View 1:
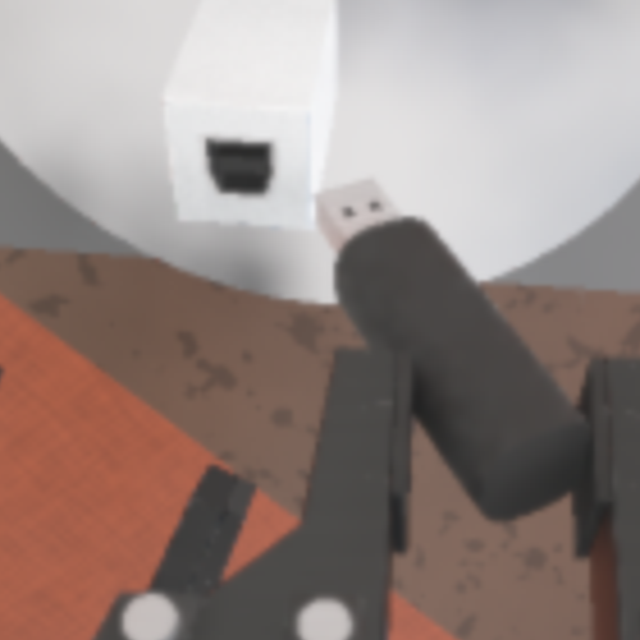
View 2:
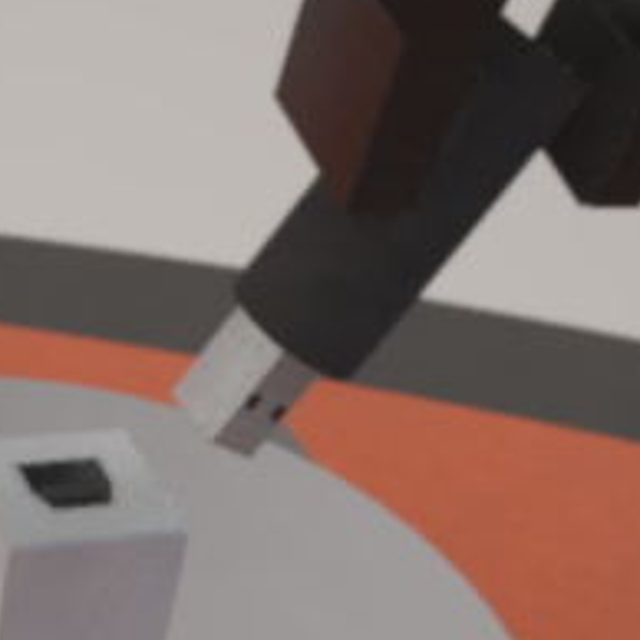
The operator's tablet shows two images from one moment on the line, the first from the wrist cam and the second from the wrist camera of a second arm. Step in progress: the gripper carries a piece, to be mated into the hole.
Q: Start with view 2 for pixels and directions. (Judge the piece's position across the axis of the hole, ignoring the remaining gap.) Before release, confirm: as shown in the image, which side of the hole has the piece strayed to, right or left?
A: Right
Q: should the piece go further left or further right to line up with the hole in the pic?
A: further left
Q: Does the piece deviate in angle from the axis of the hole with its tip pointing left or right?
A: left
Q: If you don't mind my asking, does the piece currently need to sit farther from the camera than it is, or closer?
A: closer
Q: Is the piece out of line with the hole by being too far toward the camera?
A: No
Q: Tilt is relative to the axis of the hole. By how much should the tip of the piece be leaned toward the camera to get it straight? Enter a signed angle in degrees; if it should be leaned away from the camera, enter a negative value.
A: -12°
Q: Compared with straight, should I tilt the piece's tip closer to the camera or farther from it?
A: Farther from the camera.
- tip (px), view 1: (343, 208)
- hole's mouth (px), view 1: (240, 168)
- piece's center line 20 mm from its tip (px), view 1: (413, 303)
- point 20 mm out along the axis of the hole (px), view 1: (215, 259)
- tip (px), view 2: (213, 429)
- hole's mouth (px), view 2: (69, 484)
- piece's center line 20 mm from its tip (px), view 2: (340, 271)
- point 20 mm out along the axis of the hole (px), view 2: (99, 304)
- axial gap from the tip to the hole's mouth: 6 mm
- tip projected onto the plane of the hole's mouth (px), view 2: (203, 478)
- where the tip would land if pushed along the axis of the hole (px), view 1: (347, 183)
